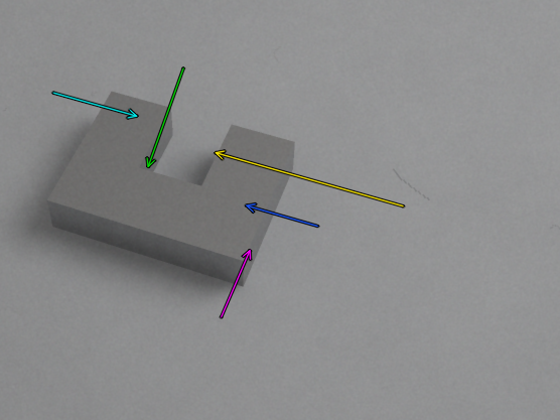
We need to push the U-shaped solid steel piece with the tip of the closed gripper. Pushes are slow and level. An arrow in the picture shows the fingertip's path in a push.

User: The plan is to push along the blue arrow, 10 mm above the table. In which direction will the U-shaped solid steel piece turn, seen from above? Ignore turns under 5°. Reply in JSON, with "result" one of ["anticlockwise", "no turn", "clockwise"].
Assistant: {"result": "no turn"}
